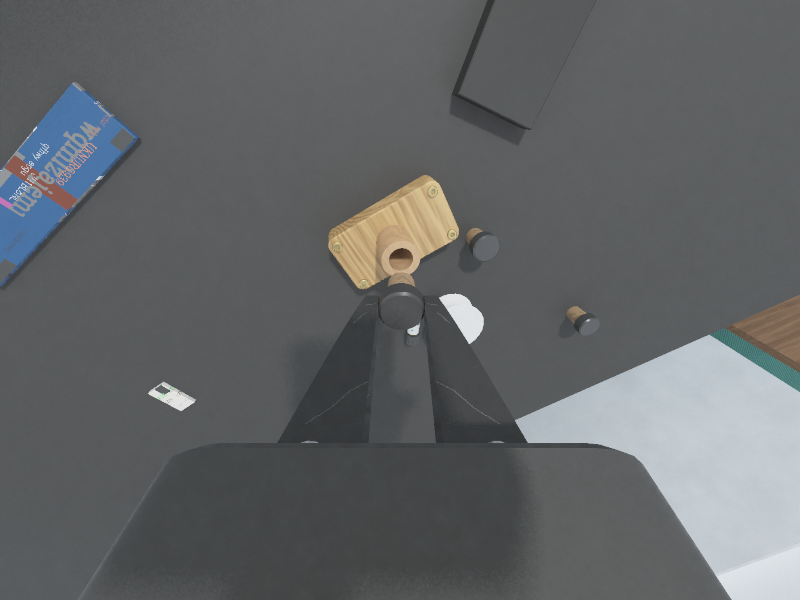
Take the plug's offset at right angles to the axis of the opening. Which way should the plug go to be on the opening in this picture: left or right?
right
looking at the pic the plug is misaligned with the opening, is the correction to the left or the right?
to the right
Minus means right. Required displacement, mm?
-4.4 mm
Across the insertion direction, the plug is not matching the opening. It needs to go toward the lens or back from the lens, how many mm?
Back from the lens, 5.7 mm.
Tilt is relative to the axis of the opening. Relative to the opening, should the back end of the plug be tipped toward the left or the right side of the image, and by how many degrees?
Toward the right side, 10 degrees
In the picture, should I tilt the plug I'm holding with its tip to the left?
Yes
